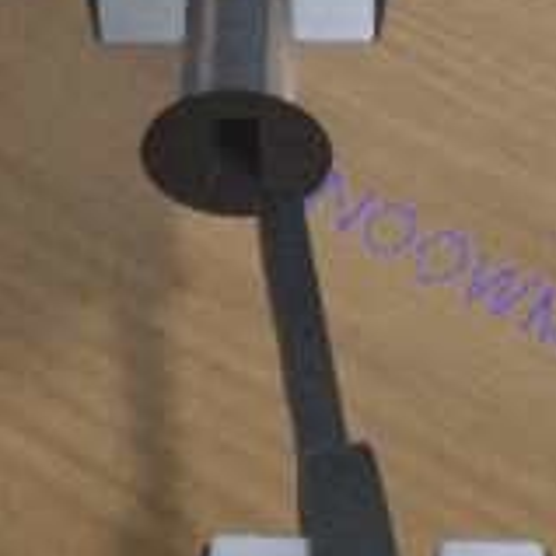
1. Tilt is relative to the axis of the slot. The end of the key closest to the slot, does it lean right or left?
It leans left.

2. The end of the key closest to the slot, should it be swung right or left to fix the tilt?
It should be swung right.

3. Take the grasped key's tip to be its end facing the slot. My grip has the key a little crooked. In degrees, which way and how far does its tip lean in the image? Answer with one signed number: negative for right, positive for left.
9°

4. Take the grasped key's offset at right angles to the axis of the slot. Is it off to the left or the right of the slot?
right

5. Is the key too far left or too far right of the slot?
right
